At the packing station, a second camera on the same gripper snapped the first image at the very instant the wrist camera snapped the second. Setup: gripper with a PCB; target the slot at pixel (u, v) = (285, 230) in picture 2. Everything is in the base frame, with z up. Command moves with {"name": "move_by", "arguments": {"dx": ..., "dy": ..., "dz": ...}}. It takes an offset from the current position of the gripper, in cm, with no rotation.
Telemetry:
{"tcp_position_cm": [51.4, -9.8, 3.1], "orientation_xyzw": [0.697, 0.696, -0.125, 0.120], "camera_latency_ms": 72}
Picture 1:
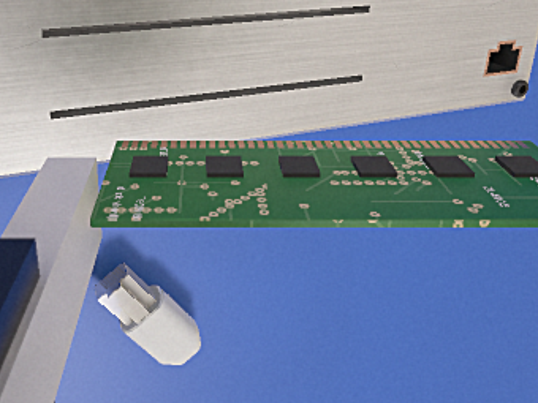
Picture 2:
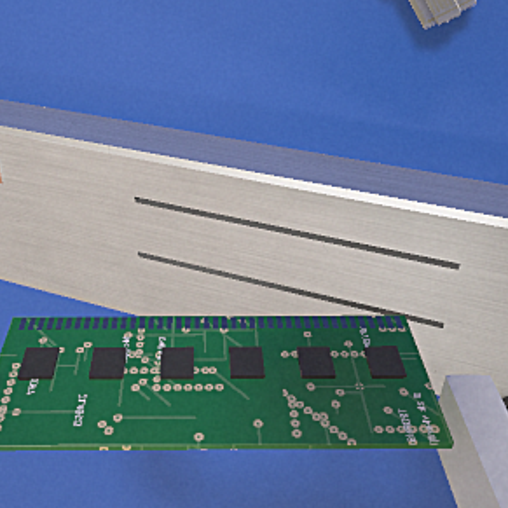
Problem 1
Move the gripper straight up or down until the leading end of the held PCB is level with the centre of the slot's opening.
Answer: {"name": "move_by", "arguments": {"dx": 0.0, "dy": 0.0, "dz": -3.7}}
